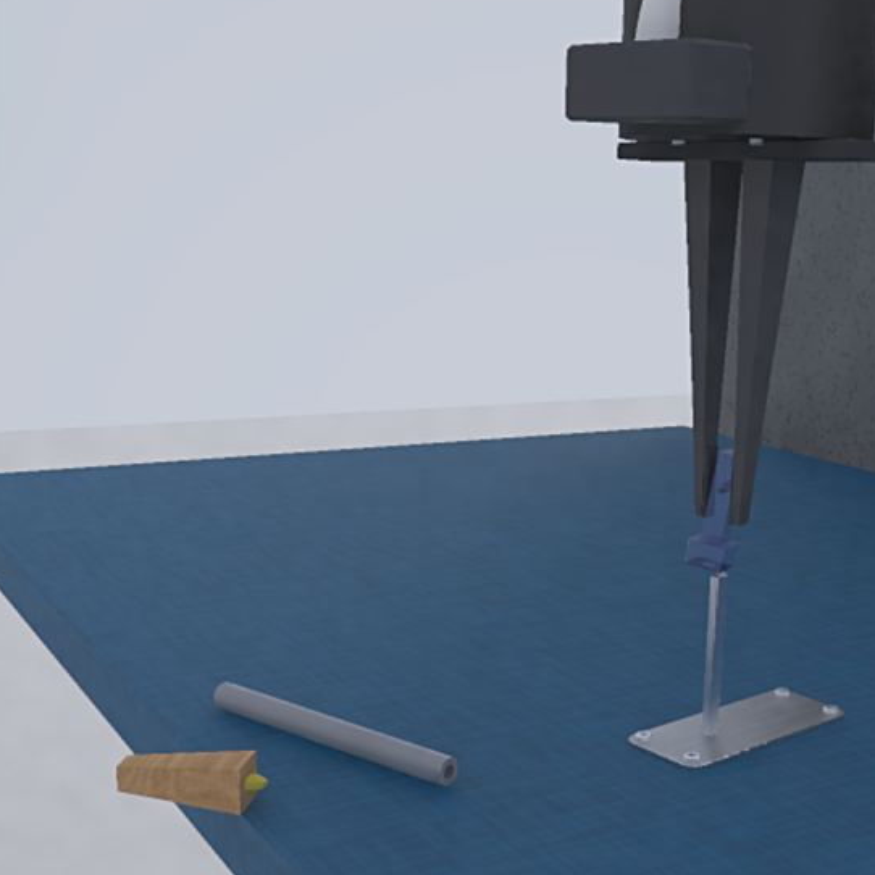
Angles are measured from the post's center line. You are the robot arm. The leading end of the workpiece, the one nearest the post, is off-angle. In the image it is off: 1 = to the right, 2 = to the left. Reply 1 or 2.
2
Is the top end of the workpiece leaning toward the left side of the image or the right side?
Right side
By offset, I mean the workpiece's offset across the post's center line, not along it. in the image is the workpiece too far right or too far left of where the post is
too far left
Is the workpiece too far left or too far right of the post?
left
